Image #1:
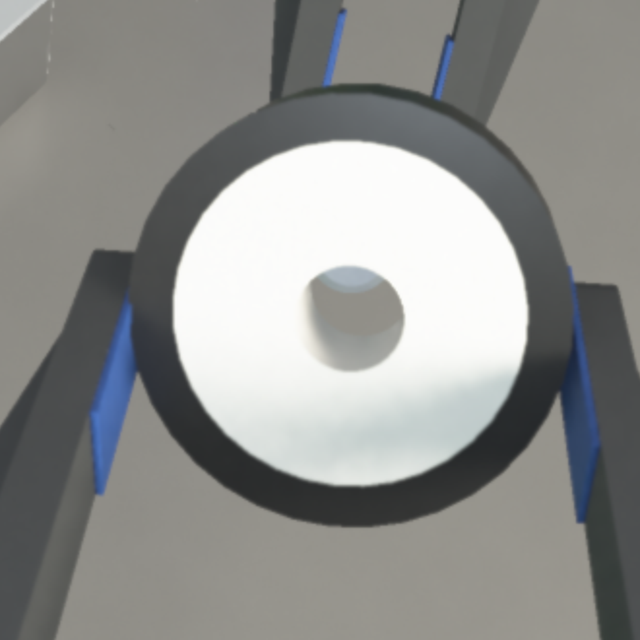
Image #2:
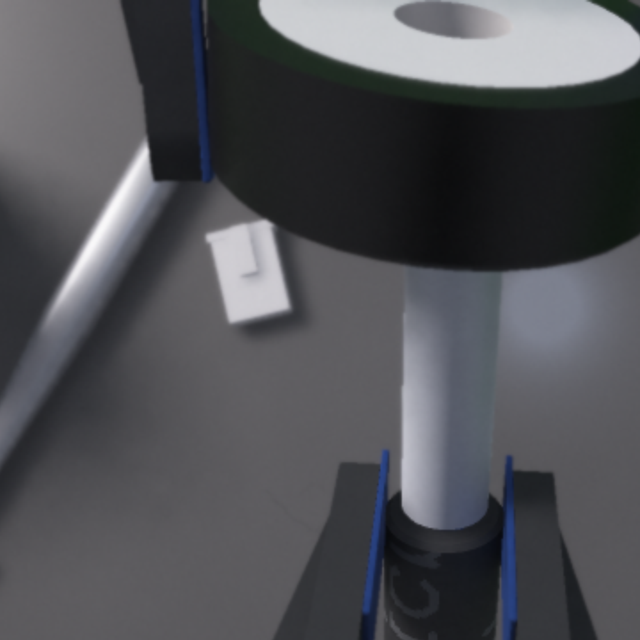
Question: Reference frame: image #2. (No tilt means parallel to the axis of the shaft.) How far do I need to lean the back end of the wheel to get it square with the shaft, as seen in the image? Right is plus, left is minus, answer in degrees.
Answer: -4°
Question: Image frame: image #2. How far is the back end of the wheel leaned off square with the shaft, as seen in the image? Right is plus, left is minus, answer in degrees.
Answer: 4°
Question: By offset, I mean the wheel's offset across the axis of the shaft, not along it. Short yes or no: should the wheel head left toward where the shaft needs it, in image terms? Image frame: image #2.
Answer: No
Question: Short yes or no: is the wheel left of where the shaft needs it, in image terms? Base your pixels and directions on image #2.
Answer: Yes
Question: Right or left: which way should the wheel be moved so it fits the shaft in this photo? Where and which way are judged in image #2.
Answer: right
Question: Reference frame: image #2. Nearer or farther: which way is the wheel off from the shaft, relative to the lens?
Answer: Farther
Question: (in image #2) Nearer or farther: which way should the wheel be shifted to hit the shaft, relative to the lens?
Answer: Nearer
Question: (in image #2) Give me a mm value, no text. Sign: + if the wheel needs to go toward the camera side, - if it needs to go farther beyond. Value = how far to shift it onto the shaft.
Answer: 2.7
